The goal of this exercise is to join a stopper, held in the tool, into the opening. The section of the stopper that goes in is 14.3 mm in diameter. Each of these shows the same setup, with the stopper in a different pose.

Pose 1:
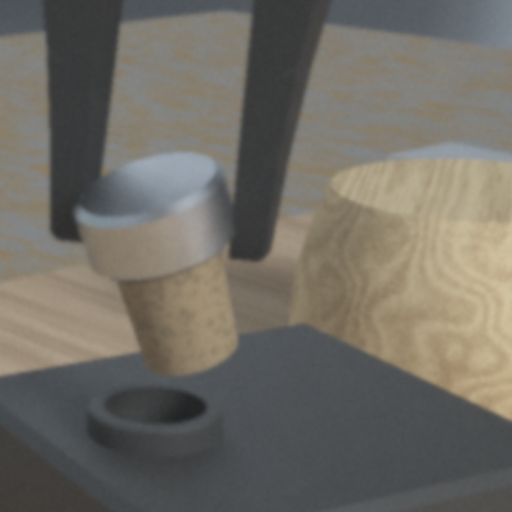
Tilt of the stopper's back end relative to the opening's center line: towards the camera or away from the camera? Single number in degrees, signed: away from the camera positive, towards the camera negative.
-9.8
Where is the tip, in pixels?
[190, 350]

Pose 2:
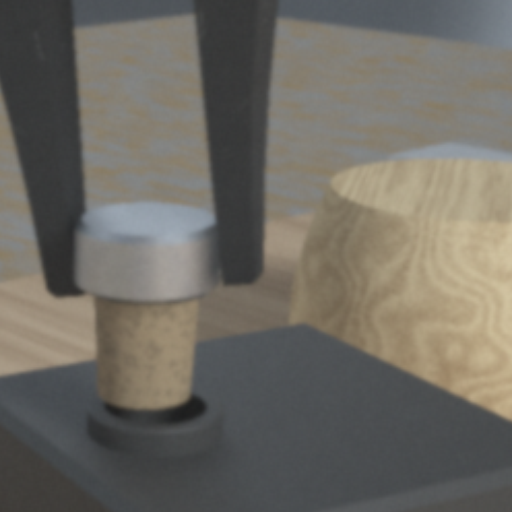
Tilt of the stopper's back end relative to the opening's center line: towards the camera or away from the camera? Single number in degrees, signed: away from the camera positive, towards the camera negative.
0.0
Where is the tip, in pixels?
[143, 392]

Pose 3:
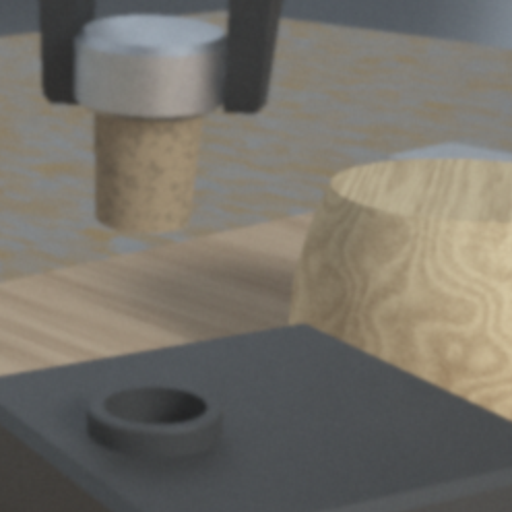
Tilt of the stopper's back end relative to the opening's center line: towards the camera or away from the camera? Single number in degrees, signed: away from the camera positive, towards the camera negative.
-4.6
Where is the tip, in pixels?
[142, 217]

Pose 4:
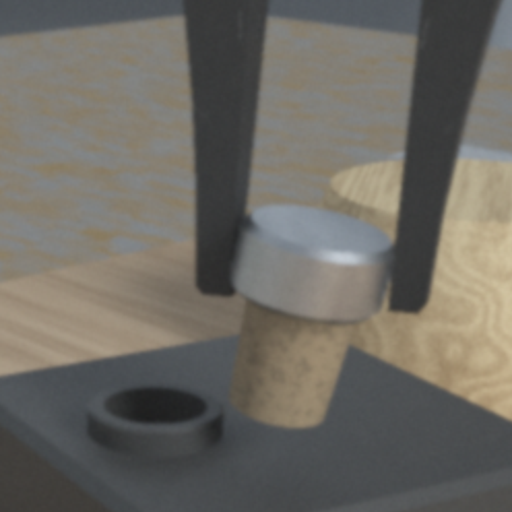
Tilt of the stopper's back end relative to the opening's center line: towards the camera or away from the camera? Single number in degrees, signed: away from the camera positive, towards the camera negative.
-2.2
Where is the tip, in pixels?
[276, 405]
